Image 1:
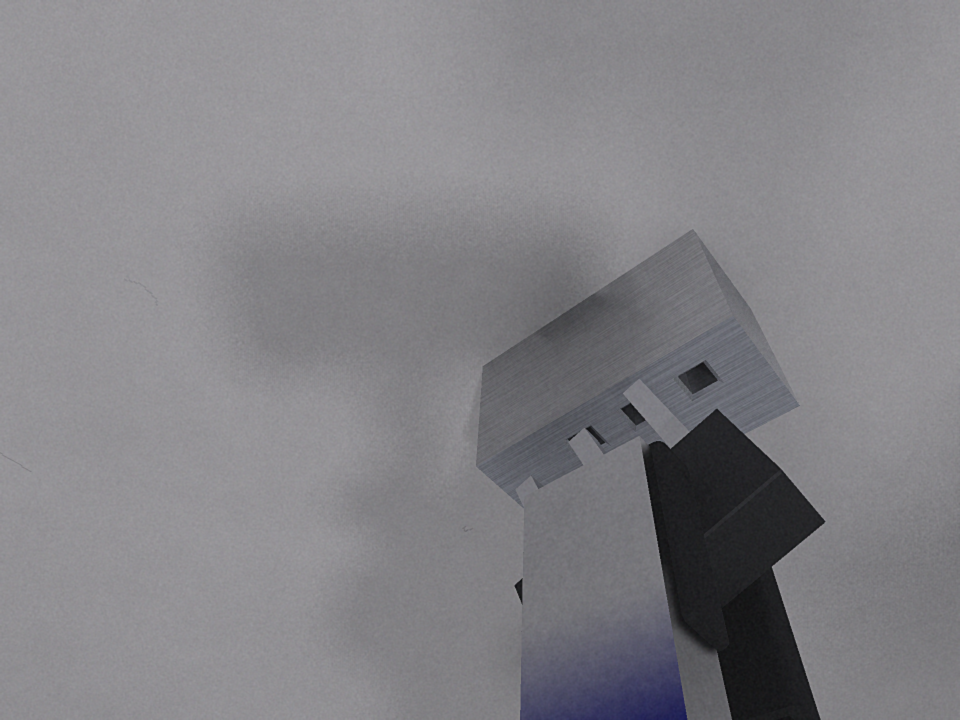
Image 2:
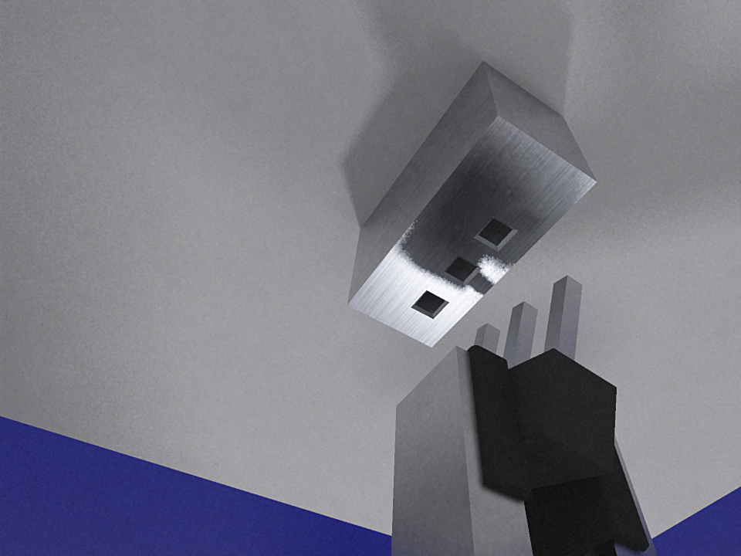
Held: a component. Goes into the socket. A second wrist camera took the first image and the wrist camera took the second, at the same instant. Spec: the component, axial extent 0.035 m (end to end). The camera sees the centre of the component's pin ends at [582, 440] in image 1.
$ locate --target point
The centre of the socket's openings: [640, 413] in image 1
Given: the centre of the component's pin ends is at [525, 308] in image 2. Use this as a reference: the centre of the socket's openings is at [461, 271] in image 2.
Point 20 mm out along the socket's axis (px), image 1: [658, 494]
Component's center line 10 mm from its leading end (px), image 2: [517, 349]
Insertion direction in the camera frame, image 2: [0.07, -0.61, 0.79]
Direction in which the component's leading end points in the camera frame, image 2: [0.30, -0.74, 0.60]
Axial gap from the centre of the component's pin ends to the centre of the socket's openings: 11.9 mm
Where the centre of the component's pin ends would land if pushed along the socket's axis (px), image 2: [517, 273]
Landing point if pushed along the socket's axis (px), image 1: [577, 395]
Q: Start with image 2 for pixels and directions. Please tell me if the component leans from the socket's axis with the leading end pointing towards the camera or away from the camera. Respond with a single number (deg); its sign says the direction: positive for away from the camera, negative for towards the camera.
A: -10
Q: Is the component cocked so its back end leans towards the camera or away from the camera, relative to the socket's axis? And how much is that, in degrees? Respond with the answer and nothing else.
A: 10 deg away
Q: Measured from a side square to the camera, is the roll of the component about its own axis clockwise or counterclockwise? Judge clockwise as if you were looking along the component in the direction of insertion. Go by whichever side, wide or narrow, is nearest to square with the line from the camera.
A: Clockwise
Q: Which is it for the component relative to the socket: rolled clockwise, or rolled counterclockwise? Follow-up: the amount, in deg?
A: 0 deg
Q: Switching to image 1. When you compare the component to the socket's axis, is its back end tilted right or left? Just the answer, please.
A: Right
